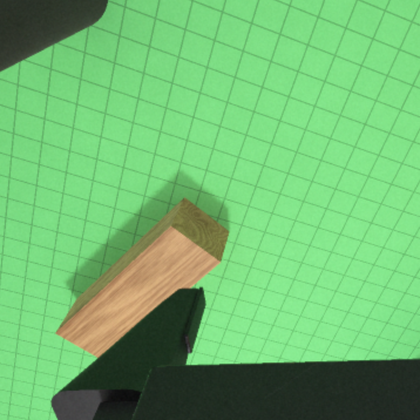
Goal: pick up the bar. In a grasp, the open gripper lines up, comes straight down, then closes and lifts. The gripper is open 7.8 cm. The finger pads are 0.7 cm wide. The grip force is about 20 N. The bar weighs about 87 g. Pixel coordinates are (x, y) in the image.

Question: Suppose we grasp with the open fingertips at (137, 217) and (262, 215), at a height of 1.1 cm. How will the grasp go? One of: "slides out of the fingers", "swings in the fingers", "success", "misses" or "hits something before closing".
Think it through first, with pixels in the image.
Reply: Way in: clear.
The fingers overlap it by 2.1 cm from their tips.
They meet a corner or a slope.
That's too steep for friction to hold.
Answer: slides out of the fingers
